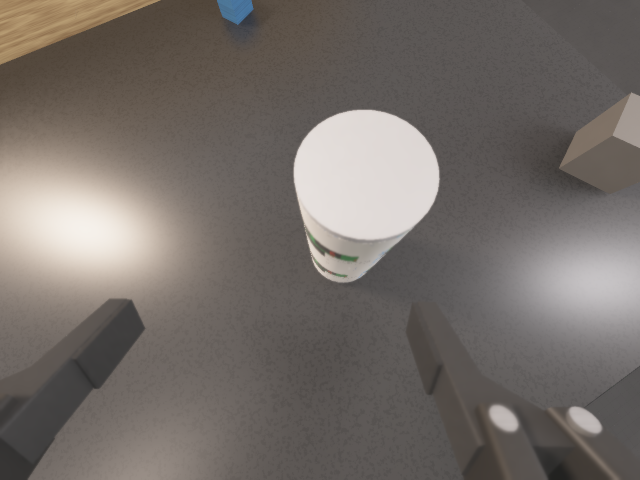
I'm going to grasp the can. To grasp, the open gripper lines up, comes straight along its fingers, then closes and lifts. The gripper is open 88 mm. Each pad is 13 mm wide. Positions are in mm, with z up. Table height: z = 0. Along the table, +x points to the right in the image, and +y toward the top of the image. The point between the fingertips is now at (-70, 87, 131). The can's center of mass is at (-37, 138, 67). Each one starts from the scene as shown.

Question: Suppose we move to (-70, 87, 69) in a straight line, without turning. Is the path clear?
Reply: Yes.

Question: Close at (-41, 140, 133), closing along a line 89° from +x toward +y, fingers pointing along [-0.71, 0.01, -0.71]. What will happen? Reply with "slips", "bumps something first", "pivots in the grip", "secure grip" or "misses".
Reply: secure grip

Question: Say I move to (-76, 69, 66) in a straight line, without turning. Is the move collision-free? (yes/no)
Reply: yes
